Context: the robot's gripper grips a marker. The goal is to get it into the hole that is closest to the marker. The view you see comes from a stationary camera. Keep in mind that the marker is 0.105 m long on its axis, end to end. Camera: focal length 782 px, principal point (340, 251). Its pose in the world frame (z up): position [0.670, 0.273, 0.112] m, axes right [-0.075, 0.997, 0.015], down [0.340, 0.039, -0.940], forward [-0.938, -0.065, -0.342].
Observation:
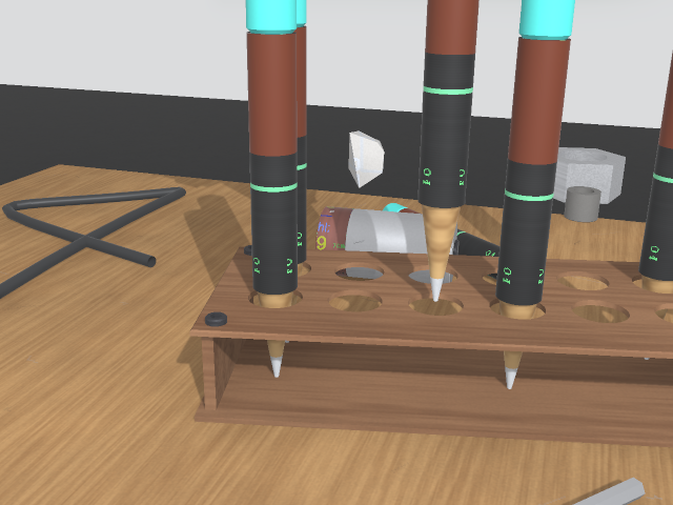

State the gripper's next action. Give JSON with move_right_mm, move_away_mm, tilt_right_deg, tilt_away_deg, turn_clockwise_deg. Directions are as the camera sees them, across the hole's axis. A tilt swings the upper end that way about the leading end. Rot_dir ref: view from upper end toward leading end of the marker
{"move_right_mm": 0.1, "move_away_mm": 0.0, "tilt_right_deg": 0, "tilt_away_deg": 0, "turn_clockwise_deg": 0}
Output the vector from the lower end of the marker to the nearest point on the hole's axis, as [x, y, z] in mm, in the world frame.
[0.1, 0.1, 0.0]
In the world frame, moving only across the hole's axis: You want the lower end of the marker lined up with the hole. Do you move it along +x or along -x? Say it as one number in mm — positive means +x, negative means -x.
0.1
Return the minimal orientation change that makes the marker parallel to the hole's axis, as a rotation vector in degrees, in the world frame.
[0, 0, 0]
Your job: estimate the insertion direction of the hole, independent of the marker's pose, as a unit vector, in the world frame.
[0.00, 0.00, -1.00]
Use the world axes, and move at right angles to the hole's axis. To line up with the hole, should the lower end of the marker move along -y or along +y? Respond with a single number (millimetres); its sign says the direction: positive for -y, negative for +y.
-0.1
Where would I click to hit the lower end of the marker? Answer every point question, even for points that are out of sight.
(435, 300)
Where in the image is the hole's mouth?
(435, 304)
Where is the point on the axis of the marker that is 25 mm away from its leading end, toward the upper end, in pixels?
(440, 211)
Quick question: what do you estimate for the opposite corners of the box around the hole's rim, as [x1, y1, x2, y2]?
[408, 293, 463, 315]
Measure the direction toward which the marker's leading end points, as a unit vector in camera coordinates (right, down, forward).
[-0.01, 0.94, 0.34]
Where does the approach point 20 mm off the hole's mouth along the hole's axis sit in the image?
(439, 234)
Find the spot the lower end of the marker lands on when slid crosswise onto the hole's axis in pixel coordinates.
(435, 300)
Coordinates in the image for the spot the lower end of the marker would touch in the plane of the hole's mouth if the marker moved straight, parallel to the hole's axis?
(435, 303)
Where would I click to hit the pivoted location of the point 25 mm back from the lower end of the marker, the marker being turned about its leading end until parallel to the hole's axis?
(440, 211)
